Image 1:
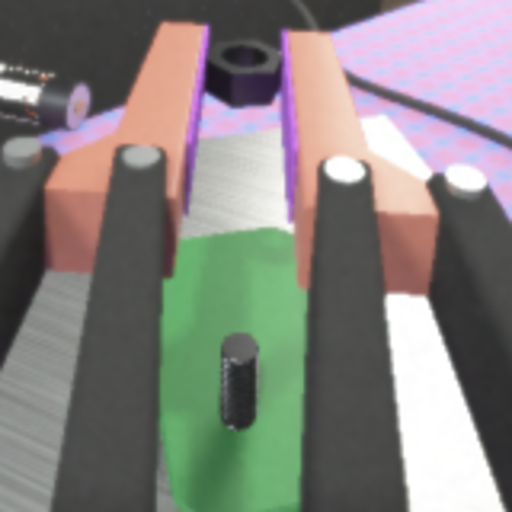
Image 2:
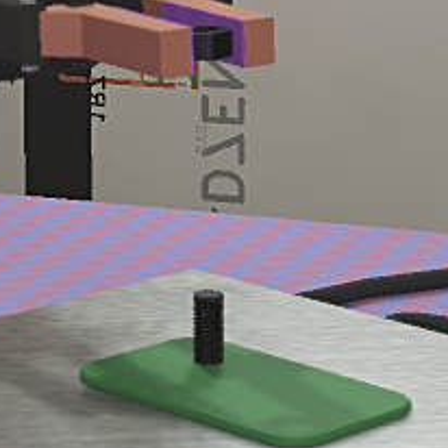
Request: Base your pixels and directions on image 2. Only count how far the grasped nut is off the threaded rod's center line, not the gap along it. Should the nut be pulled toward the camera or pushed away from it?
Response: pulled

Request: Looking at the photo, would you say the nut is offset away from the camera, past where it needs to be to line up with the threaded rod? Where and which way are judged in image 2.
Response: Yes

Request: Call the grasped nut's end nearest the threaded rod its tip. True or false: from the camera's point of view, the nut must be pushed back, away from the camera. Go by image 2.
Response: False

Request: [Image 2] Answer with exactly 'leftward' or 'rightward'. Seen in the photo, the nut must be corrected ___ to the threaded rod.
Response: rightward

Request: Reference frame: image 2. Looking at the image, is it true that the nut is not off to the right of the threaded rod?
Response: Yes

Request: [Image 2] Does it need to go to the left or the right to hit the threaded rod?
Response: right
